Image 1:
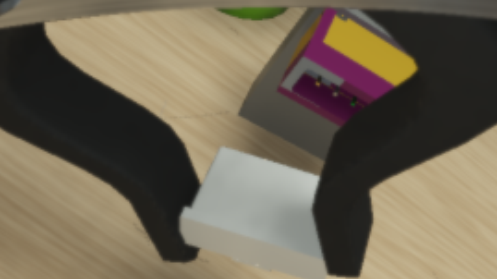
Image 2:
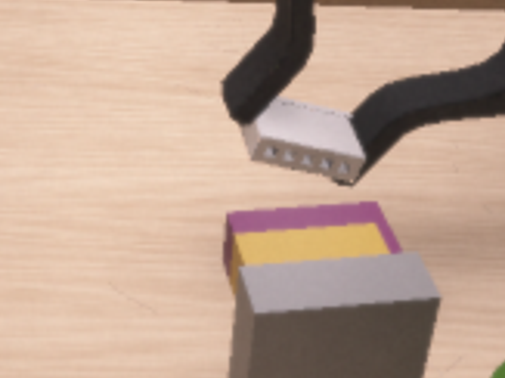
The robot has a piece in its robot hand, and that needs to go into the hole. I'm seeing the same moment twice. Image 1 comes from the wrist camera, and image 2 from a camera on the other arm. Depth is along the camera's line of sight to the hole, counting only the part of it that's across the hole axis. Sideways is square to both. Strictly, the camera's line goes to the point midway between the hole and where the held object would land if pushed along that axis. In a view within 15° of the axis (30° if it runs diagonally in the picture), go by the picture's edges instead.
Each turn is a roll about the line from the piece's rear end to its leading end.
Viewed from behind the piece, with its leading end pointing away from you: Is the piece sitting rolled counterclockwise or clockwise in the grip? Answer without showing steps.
clockwise

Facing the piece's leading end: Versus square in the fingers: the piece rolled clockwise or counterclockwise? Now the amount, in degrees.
counterclockwise, 19.8 degrees

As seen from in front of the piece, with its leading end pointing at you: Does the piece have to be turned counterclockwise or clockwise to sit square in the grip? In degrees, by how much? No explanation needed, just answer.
clockwise, 19.8 degrees

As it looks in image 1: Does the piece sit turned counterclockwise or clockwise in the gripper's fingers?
clockwise
